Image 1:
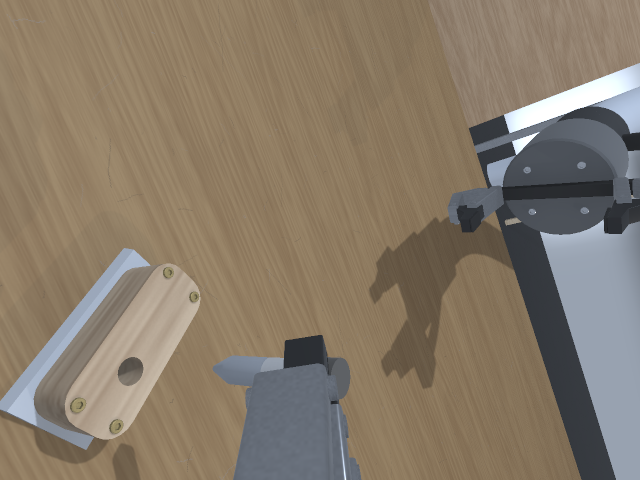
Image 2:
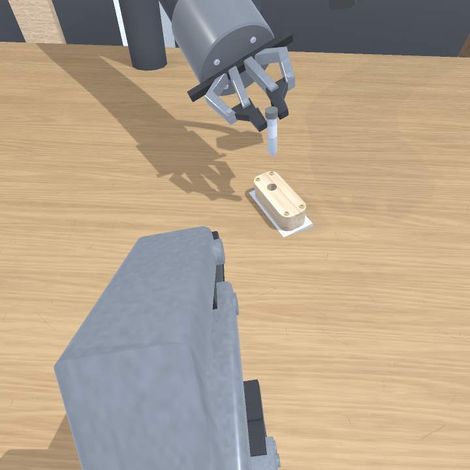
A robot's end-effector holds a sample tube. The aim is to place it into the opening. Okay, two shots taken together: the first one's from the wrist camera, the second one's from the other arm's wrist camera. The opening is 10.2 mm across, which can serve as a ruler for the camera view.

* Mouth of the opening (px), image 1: (130,371)
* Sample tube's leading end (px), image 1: (215,368)
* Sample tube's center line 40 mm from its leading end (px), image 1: (319,376)
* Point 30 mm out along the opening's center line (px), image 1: (184,376)
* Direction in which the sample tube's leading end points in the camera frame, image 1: [-0.84, 0.11, 0.53]
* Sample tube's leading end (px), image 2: (272,156)
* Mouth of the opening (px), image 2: (271,187)
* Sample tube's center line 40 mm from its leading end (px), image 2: (271,117)
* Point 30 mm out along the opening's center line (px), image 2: (271,164)
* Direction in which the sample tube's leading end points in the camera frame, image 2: [0.11, 0.62, 0.78]
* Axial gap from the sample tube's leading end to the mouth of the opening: 41.8 mm
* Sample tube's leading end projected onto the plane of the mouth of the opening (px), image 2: (273,189)
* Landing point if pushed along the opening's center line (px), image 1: (137,362)
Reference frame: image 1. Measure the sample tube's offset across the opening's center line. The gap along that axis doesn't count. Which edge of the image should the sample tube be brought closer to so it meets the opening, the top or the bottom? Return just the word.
bottom
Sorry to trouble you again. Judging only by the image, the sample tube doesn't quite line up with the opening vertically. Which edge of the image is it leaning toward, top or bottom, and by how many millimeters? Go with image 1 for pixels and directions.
Top, 3.4 mm
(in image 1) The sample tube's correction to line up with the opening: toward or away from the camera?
Toward
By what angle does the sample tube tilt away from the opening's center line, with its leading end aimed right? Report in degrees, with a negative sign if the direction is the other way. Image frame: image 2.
0
